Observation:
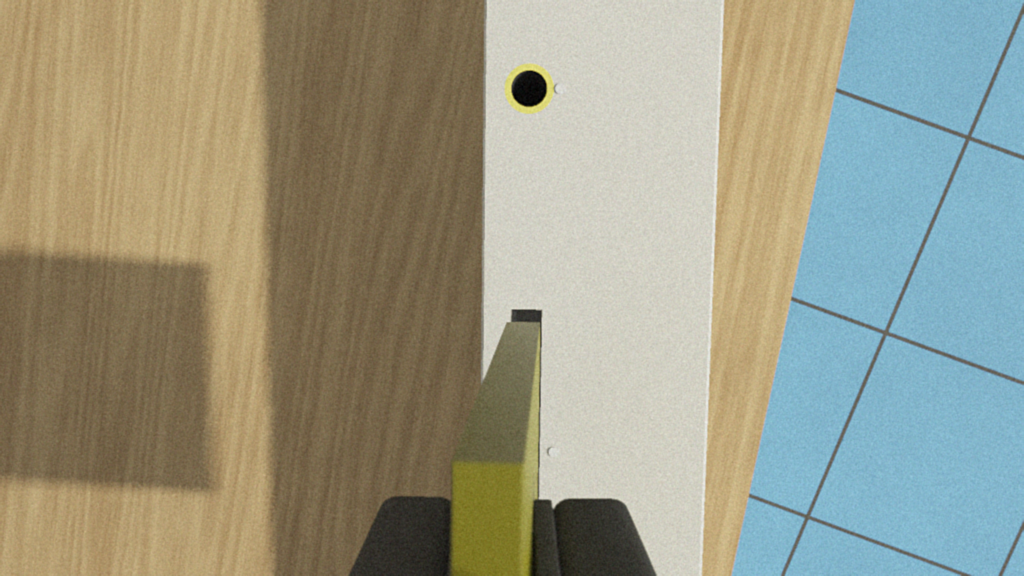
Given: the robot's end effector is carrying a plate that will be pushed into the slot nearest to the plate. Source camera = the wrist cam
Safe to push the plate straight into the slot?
Yes. It's lined up and straight, so push it straight in.
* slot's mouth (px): (523, 450)
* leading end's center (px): (521, 478)
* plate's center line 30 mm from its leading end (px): (512, 550)
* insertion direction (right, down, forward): [0.05, -0.10, 0.99]
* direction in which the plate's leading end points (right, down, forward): [0.05, -0.10, 0.99]
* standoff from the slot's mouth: 17.1 mm
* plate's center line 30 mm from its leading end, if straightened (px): (512, 550)
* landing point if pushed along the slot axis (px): (524, 449)
